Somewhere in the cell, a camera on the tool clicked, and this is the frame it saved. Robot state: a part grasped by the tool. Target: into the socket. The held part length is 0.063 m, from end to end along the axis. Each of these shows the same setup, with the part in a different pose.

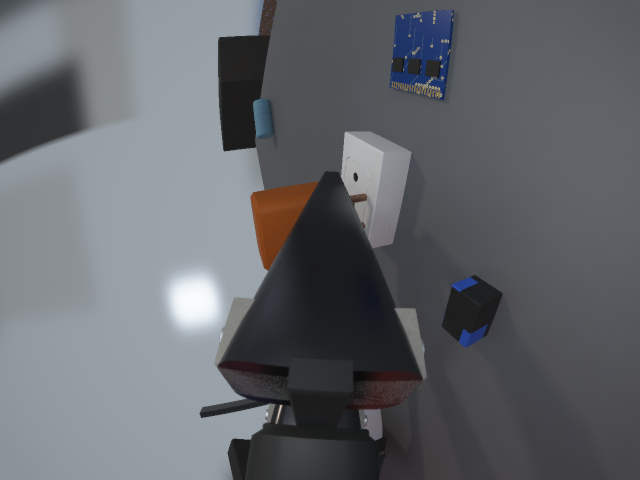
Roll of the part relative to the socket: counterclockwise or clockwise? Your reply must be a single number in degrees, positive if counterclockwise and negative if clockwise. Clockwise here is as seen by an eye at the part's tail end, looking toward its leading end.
2
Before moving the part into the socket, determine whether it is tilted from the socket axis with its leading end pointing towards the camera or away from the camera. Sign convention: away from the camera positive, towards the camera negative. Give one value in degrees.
-2
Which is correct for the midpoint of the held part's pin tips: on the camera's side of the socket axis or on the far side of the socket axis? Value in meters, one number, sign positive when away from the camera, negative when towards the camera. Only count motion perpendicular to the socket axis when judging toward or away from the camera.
-0.0113
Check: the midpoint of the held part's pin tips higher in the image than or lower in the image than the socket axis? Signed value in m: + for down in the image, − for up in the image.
0.0132
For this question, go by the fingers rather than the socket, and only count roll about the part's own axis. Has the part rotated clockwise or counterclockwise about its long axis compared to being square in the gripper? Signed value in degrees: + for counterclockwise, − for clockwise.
7
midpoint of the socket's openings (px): (354, 191)
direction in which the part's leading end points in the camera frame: [0.94, -0.20, 0.28]

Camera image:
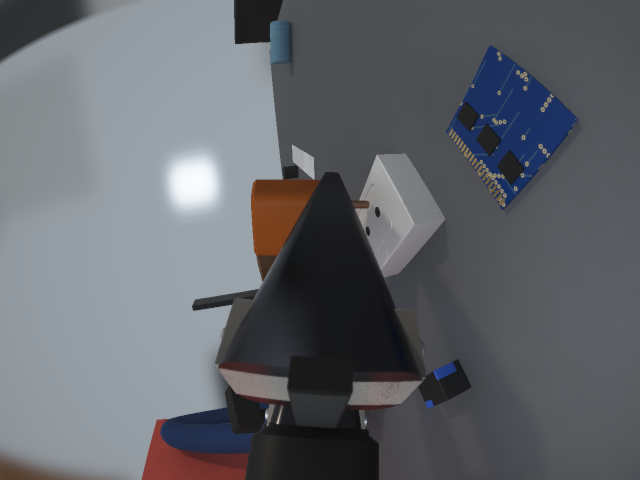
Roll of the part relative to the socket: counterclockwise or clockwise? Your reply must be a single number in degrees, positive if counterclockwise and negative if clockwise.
19
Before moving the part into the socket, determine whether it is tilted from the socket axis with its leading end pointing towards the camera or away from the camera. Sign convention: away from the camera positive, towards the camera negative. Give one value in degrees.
-6
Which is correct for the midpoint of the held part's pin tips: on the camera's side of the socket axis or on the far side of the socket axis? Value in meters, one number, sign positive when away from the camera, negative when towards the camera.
0.0026
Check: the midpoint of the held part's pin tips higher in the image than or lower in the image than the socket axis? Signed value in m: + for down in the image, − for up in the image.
-0.0026
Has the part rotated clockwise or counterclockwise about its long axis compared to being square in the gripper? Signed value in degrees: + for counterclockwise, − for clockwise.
0
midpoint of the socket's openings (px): (372, 222)
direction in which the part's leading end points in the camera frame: [0.99, -0.01, 0.16]

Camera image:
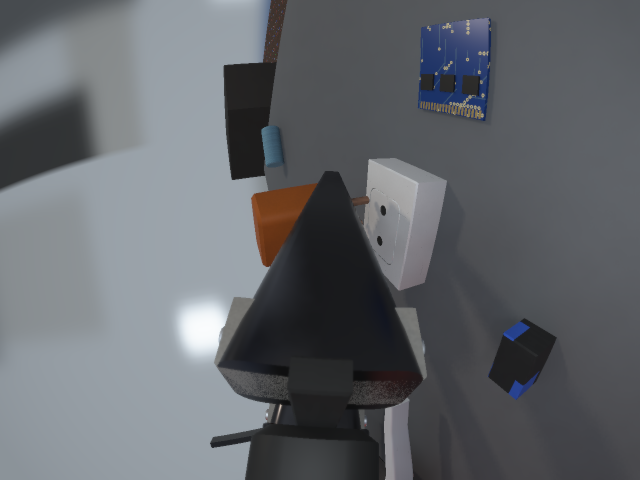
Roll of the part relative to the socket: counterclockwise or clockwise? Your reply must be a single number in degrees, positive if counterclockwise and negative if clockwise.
-21
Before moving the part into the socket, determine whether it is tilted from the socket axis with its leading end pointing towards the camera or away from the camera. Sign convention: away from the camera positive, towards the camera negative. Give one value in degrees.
-1
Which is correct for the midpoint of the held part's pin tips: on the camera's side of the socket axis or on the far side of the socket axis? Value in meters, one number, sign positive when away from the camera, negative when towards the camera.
0.0109
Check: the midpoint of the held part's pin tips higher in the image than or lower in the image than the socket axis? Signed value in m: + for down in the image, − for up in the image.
-0.0096
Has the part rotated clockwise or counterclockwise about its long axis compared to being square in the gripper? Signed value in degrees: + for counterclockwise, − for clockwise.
-10
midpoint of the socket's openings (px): (381, 226)
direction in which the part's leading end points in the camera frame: [0.94, -0.20, 0.28]

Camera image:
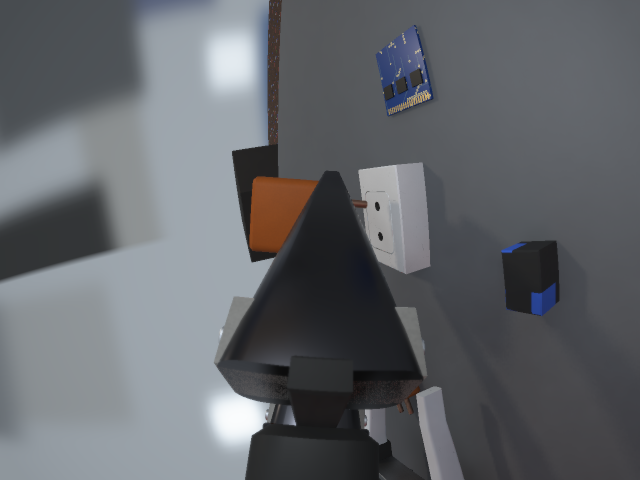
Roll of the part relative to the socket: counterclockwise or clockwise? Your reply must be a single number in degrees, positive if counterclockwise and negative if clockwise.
-1
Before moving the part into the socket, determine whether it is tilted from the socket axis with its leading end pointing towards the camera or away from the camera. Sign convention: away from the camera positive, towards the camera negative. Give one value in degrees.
-11
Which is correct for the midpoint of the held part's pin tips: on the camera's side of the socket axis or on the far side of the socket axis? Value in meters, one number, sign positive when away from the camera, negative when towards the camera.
-0.0076
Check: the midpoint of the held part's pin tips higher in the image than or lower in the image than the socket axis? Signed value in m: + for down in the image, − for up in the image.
-0.0019
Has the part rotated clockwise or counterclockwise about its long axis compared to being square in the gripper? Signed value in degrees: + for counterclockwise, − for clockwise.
29
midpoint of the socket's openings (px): (379, 221)
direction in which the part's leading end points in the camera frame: [0.99, 0.07, 0.10]
